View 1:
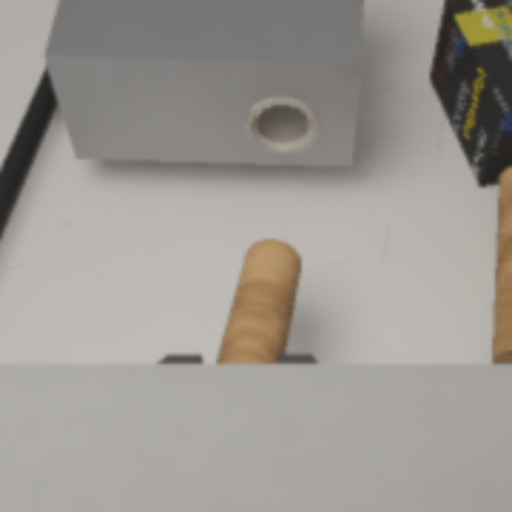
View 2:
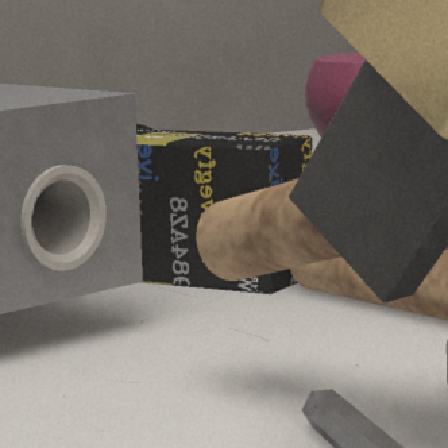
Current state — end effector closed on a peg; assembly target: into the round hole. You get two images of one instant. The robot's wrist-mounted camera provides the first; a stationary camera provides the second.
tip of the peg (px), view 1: (273,262)
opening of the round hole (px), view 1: (282,128)
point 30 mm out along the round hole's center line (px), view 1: (277,219)
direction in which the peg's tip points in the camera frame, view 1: [0.14, -0.67, 0.73]
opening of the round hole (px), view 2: (66,218)
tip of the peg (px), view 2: (229,240)
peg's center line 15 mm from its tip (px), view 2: (284,226)
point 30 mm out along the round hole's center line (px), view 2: (177,235)
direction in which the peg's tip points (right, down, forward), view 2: [-0.57, 0.15, 0.81]
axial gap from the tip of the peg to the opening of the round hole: 43 mm
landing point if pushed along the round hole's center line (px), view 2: (64,215)
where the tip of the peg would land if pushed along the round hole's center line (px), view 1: (280,126)

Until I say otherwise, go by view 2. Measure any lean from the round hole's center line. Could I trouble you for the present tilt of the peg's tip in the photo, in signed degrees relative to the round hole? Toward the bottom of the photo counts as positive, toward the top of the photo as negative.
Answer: +14°

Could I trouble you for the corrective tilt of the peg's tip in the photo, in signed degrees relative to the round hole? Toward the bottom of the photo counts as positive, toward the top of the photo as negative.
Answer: -14°

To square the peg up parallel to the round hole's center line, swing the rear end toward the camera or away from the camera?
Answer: away

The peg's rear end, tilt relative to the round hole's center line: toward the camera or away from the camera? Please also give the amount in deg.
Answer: toward, 10 degrees

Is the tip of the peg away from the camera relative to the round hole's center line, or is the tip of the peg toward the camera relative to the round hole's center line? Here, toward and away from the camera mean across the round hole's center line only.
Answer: toward

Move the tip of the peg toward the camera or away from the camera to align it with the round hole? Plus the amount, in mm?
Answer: away, 1 mm
